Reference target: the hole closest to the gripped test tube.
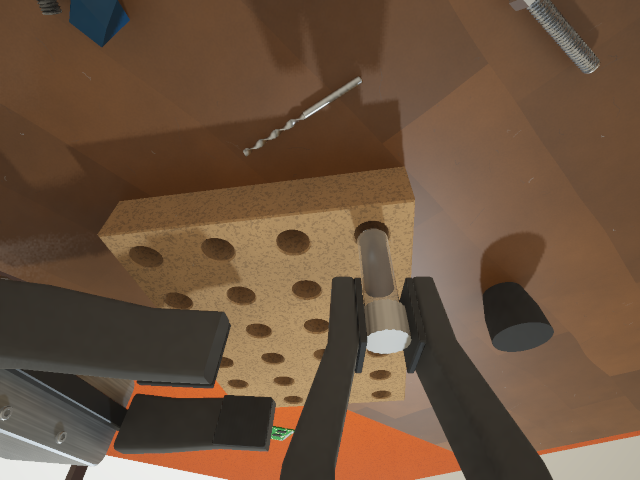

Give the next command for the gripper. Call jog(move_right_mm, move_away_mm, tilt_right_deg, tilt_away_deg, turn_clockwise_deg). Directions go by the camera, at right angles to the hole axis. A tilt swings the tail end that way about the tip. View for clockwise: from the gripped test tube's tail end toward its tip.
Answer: jog(-0.1, 0.1, 0, 0, 0)
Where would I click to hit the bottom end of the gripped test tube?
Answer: (372, 238)
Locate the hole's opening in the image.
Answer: (371, 234)
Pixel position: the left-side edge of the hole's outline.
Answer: (354, 237)
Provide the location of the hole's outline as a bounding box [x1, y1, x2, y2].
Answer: [354, 222, 388, 246]
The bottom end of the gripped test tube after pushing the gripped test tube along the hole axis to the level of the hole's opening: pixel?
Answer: (371, 234)
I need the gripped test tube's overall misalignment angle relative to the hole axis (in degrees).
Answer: 0°
